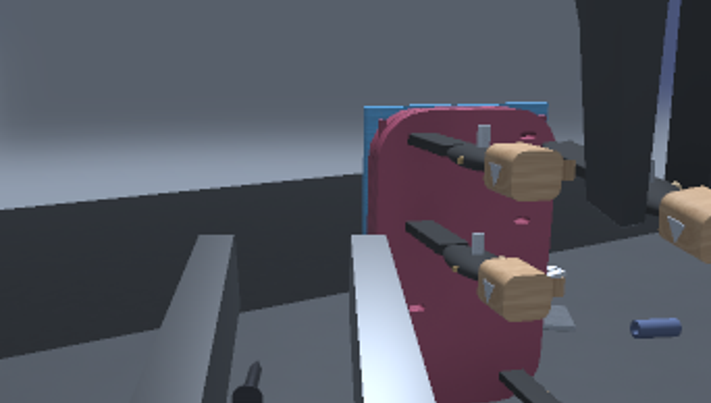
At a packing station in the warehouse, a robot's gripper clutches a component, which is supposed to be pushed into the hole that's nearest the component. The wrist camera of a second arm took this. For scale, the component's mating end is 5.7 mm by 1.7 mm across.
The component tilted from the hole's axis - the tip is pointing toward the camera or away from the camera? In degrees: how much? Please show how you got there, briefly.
Tip at (547, 143)
50 mm back along its center line: (629, 185)
If it were straight, that would be at (638, 165)
The difference has a component of 1.5 px toward the camera
At about 3.05 px/mm, that's 1.5 / 3.05 = 0.5 mm
Its back end leans asin(0.5 / 50) = 1° that way, so its tip points away from the camera
Answer: away, 1°
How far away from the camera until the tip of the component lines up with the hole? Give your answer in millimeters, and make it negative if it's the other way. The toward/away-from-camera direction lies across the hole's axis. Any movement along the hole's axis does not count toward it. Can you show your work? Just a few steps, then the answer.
Tip at (547, 143), hole at (528, 135)
Gap along the axis ≈ 19.7 mm
Pushed straight in, it lands at (520, 137)
Its miss has a component of 7.2 px toward the camera
Scale that way ≈ 2.42 px/mm
Offset = 7.2 / 2.42 = 3.0 mm
Answer: 3.0
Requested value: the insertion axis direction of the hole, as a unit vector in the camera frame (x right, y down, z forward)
[-0.21, -0.26, 0.94]
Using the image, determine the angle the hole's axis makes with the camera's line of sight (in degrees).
29°
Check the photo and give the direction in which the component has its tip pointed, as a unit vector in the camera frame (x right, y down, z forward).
[-0.17, -0.37, 0.91]
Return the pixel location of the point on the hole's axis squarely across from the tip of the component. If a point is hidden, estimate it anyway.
(555, 141)
